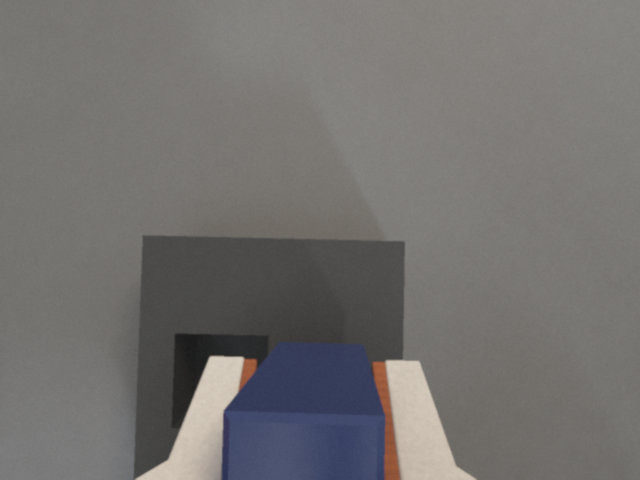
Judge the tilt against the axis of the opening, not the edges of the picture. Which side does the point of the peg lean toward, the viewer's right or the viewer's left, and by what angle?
The viewer's right, 2°
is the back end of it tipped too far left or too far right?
left
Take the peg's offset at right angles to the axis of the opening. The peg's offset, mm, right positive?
20.5 mm
